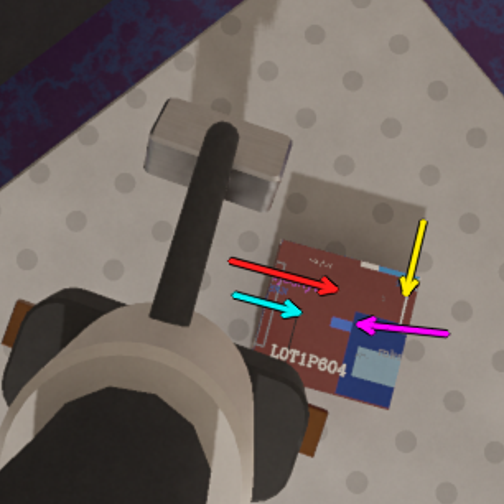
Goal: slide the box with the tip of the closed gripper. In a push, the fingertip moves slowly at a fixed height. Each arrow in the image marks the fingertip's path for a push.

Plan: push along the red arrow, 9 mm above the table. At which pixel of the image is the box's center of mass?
(332, 321)

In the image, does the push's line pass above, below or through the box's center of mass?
Above it

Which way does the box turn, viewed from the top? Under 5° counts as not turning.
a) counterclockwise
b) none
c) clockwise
c
